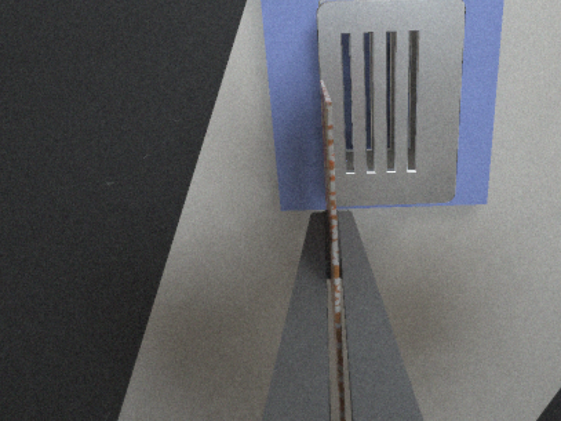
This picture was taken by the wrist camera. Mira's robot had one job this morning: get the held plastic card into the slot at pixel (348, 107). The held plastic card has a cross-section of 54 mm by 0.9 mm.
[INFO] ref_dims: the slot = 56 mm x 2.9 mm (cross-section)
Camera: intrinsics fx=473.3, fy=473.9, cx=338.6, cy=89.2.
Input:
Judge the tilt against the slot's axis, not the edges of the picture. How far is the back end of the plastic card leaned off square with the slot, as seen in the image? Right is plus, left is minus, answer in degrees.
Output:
3°
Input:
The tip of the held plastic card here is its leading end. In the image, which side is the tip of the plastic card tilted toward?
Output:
Left
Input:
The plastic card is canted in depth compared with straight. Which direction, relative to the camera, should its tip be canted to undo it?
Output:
Toward the camera
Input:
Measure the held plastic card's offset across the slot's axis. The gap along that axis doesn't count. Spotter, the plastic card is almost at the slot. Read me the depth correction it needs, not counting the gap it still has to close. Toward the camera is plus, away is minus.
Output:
+10.9 mm
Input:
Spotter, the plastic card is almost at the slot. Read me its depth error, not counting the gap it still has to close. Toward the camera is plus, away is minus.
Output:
-10.9 mm
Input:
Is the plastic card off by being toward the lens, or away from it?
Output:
Away from the lens, 10.9 mm.
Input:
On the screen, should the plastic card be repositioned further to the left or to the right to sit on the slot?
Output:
It should be repositioned further to the right.
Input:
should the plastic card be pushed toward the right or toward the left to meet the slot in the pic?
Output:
toward the right
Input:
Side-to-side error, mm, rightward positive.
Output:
-8.2 mm
